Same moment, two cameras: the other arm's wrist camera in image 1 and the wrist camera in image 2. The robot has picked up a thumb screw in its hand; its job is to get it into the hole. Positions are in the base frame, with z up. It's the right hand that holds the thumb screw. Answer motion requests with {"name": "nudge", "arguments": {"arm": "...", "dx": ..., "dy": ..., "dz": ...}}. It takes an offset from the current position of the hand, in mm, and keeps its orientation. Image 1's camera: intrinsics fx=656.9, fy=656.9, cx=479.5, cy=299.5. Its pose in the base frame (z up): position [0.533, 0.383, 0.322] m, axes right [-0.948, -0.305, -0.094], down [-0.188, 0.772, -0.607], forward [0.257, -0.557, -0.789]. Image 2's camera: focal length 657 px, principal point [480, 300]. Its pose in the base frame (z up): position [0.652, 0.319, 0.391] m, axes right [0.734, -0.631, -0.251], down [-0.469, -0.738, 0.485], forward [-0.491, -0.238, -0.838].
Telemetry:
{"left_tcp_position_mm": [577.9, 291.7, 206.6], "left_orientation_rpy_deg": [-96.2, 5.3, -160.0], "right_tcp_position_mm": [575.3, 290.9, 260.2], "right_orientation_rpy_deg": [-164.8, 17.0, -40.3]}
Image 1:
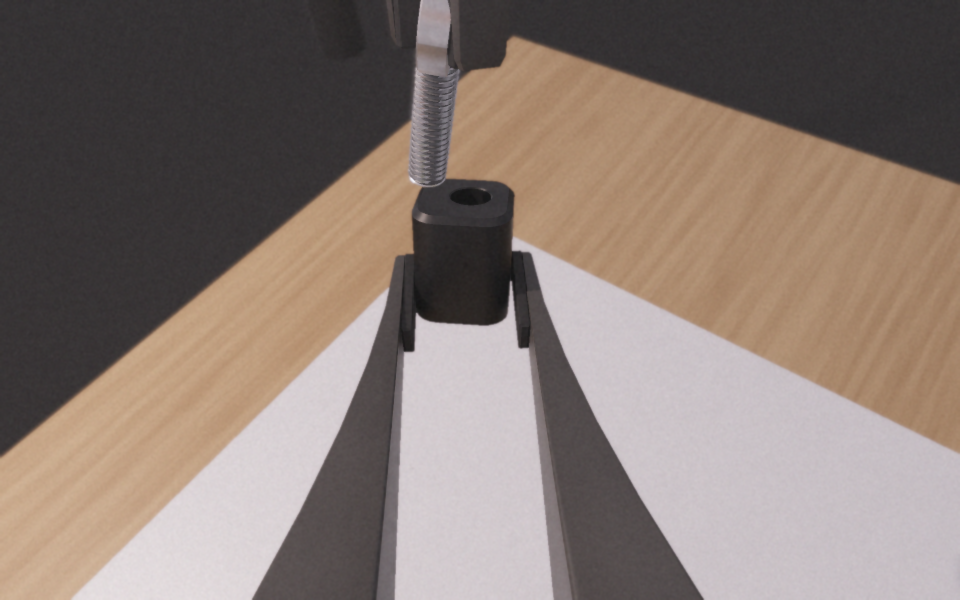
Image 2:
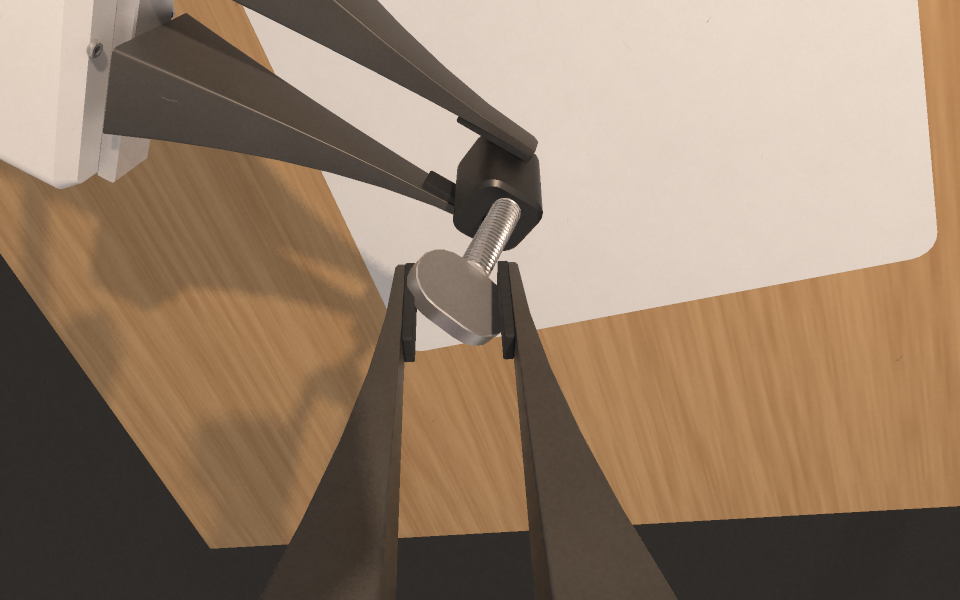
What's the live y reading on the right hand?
290.9 mm
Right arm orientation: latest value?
[-164.8, 17.0, -40.3]
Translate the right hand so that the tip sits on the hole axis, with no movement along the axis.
{"name": "nudge", "arguments": {"arm": "right", "dx": -7.8, "dy": -4.6, "dz": -1.6}}
